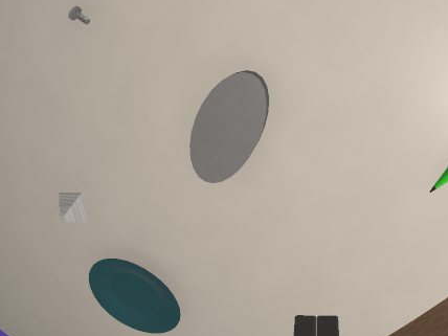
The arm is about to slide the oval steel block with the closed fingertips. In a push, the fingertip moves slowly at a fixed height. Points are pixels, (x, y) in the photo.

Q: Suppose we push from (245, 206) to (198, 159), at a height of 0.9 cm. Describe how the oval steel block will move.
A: It slides, and turns clockwise by about 30° (seen from above).
